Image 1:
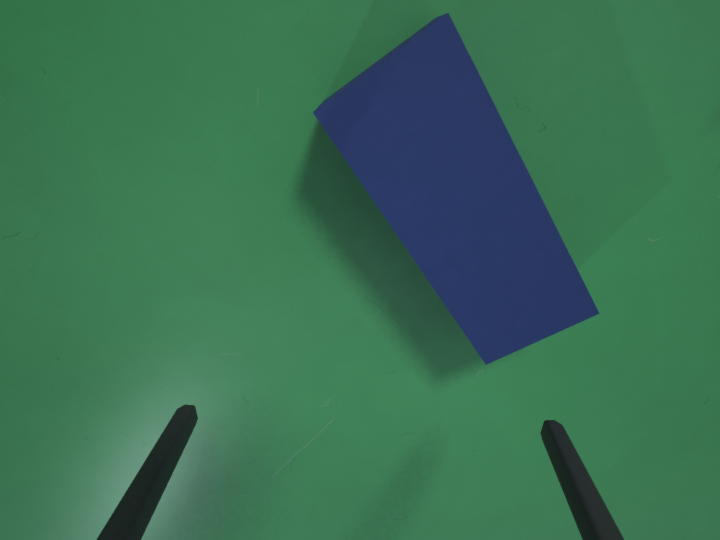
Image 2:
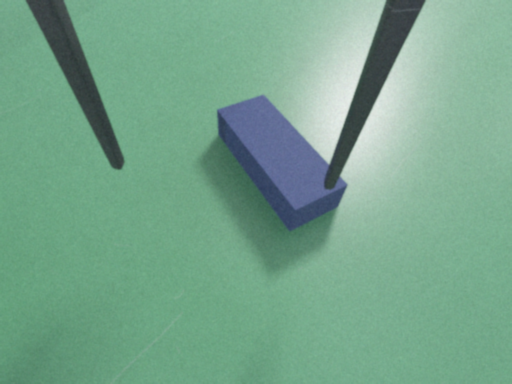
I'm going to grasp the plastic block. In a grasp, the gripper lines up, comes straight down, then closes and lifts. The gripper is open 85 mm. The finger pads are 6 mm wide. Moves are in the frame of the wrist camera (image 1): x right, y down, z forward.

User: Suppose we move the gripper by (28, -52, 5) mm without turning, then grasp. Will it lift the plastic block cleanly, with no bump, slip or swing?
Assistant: Yes
